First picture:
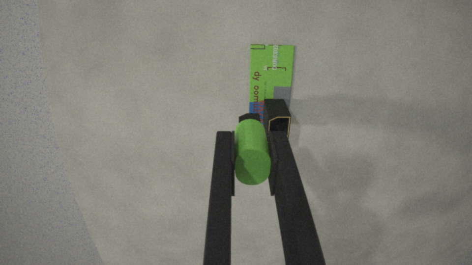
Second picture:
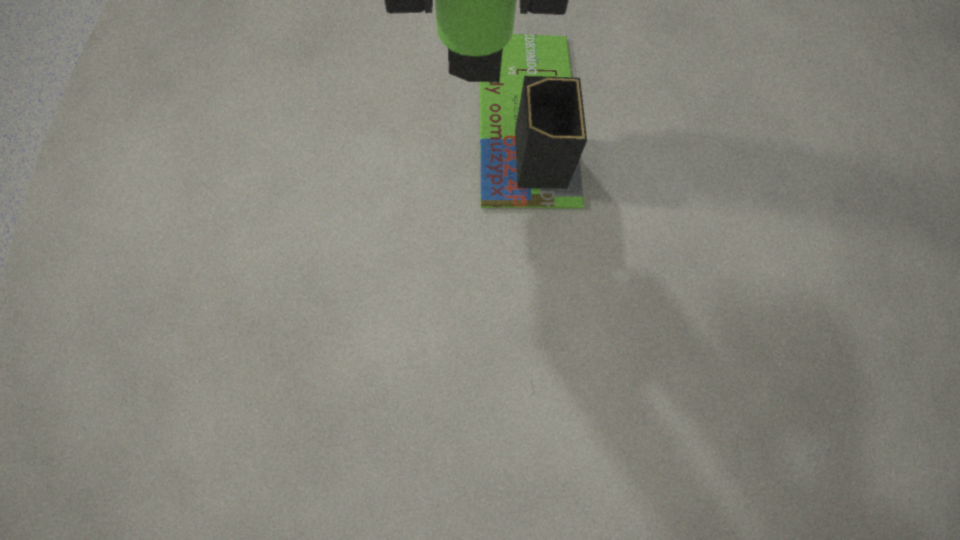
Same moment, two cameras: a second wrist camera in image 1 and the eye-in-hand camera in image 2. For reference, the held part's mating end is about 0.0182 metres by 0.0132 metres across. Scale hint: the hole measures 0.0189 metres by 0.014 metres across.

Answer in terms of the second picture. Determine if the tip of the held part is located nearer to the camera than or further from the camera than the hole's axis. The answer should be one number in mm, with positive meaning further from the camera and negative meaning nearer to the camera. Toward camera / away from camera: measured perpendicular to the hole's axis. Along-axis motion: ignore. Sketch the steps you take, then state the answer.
The second picture: tip at (474, 55), hole at (555, 107)
The first picture: tip at (248, 125), hole at (278, 129)
Let g be the gap along the axis, d the offset away from the second picture's camera, and s the offset to the right in the second picture
s ≈ -23.9 mm
In the second picture it looks 8.0 mm out along the axis: 0.56 g + 0.82 d + 0.11 s = 8.0
In the first picture it looks -8.4 mm out along the axis: 0.5 g - 0.76 d + 0.41 s = -8.4
Solving: g = 11.0 mm, d = 5.4 mm
Answer: 5.4
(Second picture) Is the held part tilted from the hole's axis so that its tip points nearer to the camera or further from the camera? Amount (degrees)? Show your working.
If it were straight, the held part would be seen about 39° from end-on
It's seen about 39° from end-on
Its back end leans 39 - 39 = 0°
Answer: 0°
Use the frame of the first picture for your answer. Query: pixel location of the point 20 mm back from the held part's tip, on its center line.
(250, 140)
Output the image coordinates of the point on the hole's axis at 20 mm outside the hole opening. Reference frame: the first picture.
(283, 143)
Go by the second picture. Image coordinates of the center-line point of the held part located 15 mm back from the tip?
(475, 18)
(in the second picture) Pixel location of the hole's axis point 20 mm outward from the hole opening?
(566, 64)
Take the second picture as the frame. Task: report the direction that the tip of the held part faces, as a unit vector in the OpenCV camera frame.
[-0.03, 0.28, 0.96]
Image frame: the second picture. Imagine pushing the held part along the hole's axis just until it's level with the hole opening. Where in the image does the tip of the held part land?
(473, 79)
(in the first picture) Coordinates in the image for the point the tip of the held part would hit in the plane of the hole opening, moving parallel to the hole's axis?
(247, 117)
